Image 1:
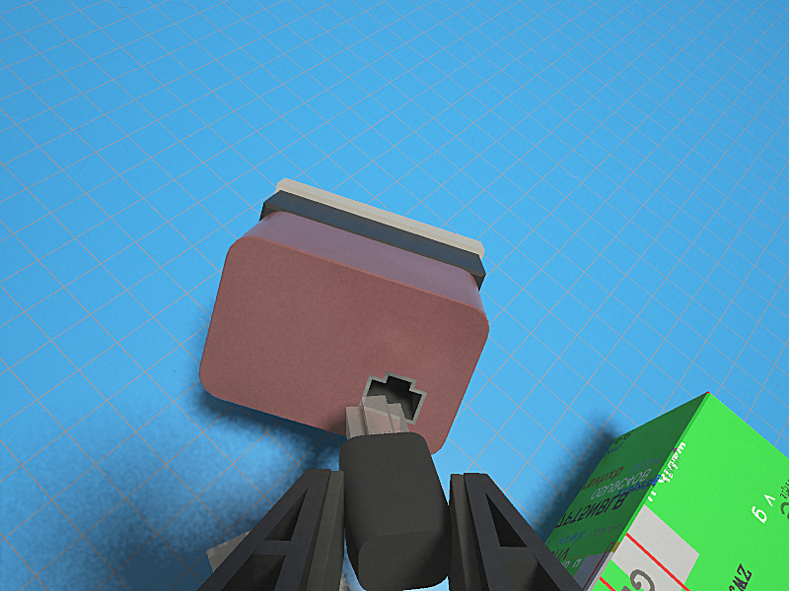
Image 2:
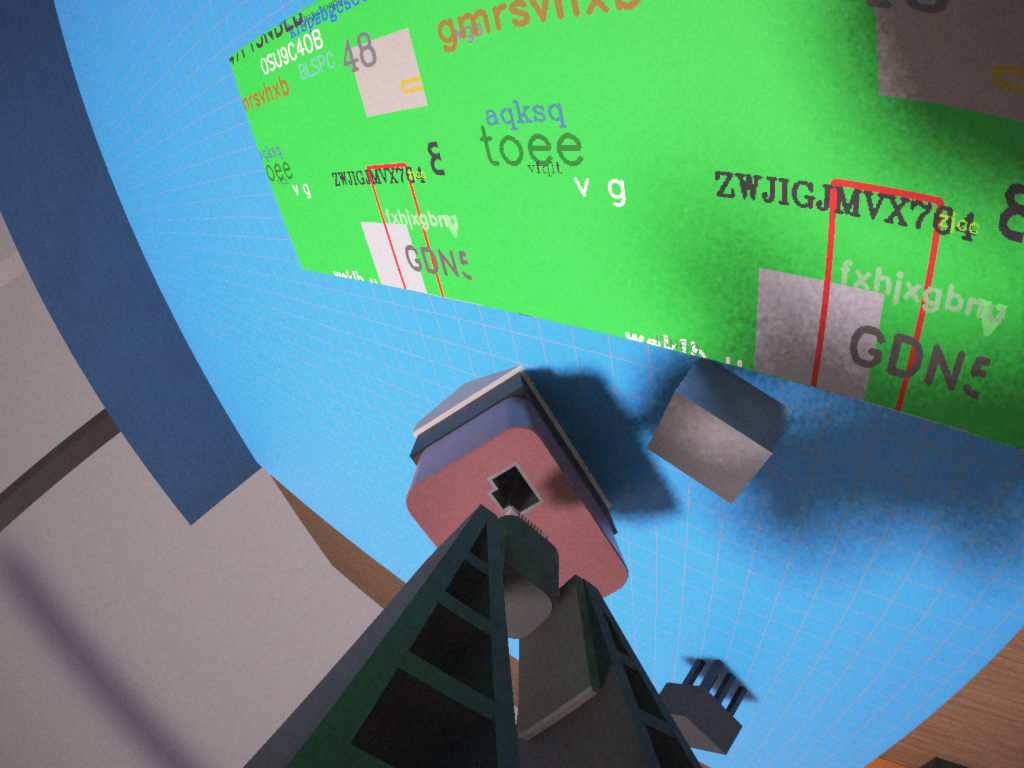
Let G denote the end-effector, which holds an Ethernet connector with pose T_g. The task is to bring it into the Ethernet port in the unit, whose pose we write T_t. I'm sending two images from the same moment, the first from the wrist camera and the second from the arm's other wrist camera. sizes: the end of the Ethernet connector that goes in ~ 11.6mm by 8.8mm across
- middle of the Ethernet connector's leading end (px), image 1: (373, 417)
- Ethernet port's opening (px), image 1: (392, 400)
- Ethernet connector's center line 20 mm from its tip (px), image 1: (386, 478)
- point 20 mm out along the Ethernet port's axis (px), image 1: (388, 447)
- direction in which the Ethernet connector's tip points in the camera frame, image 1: [-0.16, -0.37, 0.91]
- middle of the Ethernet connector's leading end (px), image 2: (521, 530)
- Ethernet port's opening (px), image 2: (515, 490)
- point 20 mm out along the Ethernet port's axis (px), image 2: (519, 526)
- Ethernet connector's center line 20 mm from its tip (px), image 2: (515, 561)
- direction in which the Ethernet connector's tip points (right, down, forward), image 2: [0.08, -0.07, 0.99]
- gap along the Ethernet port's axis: 13 mm
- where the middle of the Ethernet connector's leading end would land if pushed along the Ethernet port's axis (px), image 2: (519, 505)
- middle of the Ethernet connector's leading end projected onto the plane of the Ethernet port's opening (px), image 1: (376, 388)

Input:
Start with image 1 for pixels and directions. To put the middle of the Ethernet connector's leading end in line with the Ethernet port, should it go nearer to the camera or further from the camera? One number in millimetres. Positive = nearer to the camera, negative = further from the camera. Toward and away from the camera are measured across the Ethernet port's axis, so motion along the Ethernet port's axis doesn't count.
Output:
-3

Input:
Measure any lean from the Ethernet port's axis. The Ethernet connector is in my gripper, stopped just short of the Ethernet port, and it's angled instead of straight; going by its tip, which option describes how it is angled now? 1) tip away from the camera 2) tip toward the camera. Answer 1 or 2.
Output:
2

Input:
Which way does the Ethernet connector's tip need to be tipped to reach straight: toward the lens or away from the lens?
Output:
Away from the lens, by 2°.

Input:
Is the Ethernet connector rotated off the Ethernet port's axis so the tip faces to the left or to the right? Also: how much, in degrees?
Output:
left, 11°

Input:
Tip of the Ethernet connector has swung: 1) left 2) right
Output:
1

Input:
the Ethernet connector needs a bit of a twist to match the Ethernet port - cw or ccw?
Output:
cw

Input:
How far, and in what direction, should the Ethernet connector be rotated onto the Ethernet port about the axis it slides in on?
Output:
17 degrees clockwise
